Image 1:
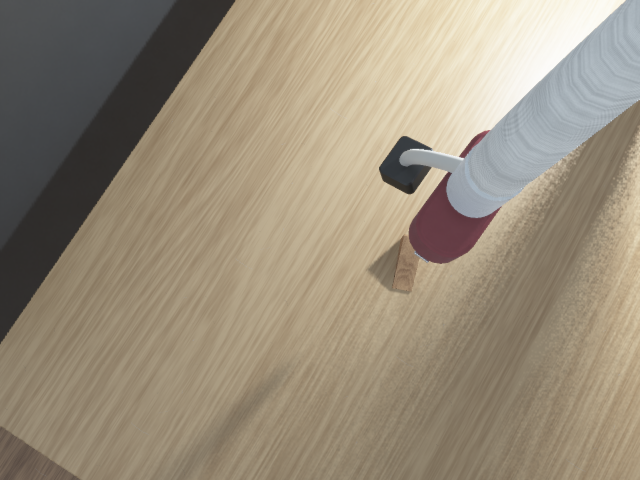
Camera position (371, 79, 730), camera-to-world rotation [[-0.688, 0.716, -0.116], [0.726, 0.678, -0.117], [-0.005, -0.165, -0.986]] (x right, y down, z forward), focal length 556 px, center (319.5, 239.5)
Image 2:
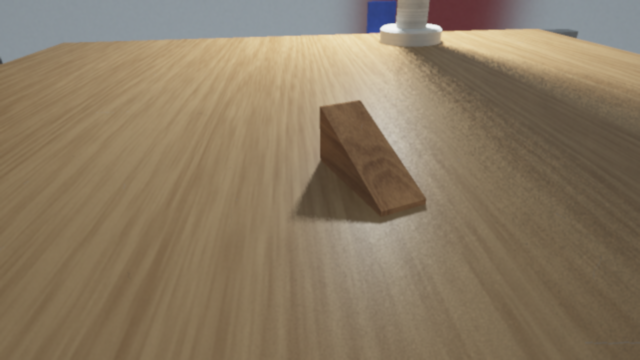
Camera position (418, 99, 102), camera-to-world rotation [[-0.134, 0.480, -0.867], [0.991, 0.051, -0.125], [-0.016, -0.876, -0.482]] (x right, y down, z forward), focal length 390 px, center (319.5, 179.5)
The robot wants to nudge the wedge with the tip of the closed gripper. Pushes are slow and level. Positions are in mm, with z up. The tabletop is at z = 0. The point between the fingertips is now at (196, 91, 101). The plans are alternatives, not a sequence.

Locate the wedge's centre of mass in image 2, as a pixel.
(359, 153)

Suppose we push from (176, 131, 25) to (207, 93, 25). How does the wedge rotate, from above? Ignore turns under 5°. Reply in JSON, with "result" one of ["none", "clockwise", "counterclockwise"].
{"result": "counterclockwise"}

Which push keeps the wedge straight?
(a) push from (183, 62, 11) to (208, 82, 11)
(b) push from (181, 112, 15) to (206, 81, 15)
(a)

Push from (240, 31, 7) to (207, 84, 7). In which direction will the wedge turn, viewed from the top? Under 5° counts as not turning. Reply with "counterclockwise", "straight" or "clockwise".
clockwise

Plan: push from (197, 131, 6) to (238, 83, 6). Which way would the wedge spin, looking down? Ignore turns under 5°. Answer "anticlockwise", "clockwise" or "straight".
clockwise

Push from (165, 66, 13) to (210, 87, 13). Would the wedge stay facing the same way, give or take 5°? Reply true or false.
true
